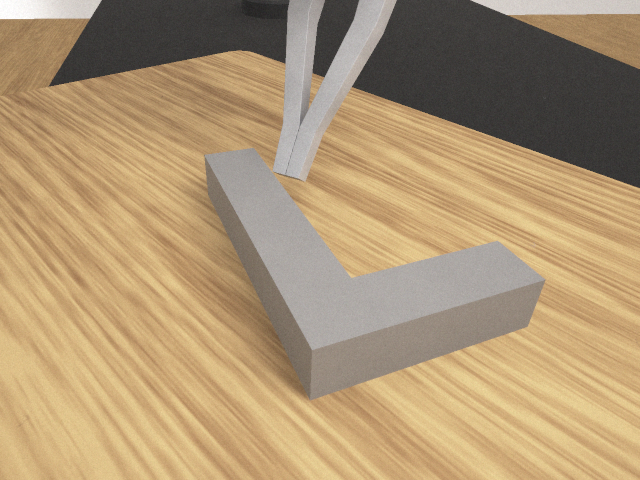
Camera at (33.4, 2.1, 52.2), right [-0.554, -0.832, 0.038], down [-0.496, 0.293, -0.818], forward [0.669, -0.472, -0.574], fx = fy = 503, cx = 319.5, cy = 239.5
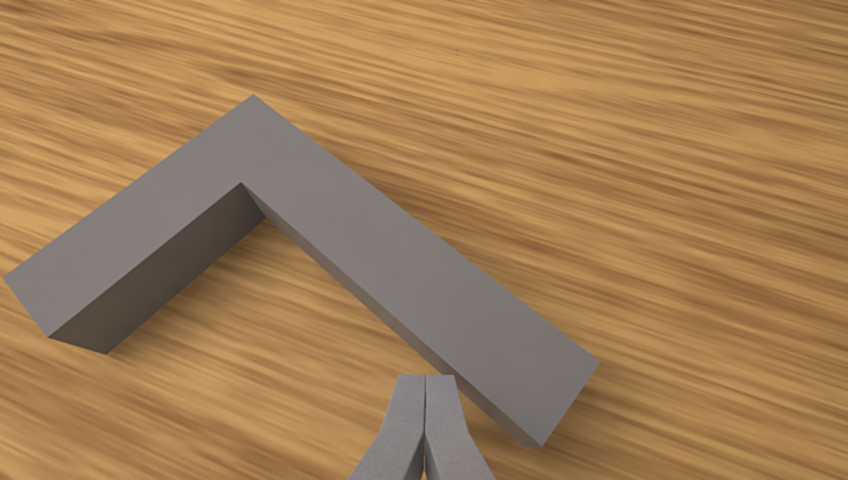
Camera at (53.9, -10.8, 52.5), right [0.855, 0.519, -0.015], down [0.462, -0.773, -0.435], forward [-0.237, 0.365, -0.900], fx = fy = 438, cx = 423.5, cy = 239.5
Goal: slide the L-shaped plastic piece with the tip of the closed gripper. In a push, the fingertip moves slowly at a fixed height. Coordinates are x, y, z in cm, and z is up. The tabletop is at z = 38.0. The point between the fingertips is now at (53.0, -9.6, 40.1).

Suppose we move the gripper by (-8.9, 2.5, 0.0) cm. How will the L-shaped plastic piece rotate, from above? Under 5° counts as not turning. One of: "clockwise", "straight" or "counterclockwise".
straight

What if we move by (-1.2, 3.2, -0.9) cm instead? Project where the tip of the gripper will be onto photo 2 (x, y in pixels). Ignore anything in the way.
(444, 285)

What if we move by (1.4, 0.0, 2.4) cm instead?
(480, 412)
